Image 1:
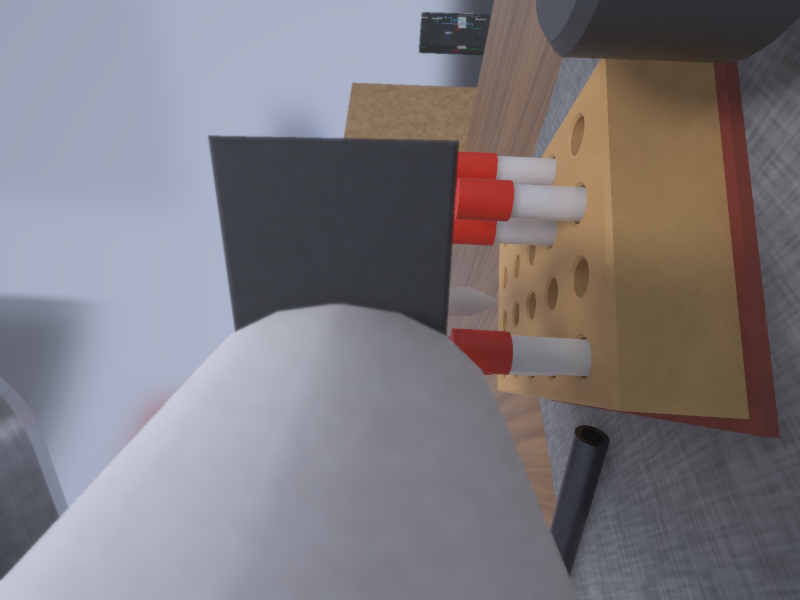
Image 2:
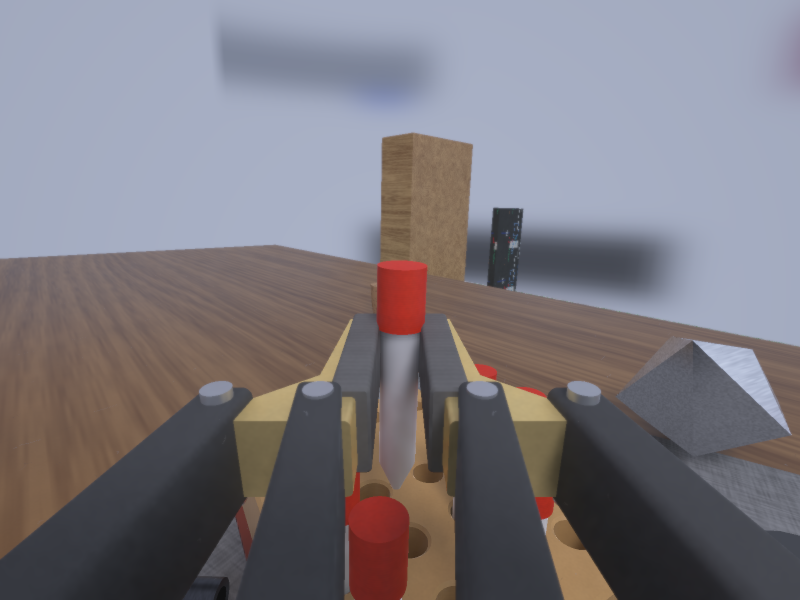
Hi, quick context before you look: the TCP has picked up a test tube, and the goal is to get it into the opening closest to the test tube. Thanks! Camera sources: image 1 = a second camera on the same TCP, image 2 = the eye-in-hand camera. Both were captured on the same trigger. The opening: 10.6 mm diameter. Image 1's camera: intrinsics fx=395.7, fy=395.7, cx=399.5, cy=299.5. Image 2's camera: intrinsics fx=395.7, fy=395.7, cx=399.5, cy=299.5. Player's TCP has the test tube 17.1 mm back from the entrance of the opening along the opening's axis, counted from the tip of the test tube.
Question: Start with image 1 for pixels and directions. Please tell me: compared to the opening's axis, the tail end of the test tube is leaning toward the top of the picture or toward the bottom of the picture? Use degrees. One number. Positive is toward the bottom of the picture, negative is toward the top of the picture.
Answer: 1

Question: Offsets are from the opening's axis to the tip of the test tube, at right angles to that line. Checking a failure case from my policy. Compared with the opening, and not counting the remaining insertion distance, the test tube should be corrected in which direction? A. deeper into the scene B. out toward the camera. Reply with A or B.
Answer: B

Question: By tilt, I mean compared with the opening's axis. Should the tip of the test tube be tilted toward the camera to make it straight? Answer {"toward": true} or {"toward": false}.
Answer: {"toward": true}

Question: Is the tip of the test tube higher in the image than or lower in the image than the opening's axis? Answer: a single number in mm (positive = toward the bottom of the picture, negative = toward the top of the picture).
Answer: 4

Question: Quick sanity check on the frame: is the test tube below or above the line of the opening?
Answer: Below
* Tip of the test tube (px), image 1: [495, 303]
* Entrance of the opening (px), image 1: [550, 294]
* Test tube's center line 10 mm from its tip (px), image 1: [465, 301]
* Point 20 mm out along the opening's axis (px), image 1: [488, 290]
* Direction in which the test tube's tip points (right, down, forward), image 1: [1.00, 0.04, 0.01]
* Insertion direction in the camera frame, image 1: [1.00, 0.06, -0.03]
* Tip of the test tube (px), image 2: [396, 486]
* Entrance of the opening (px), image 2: [409, 539]
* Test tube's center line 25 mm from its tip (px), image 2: [398, 402]
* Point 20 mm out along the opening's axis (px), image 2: [411, 476]
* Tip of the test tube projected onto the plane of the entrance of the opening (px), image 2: [394, 539]
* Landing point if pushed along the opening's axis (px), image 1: [548, 306]
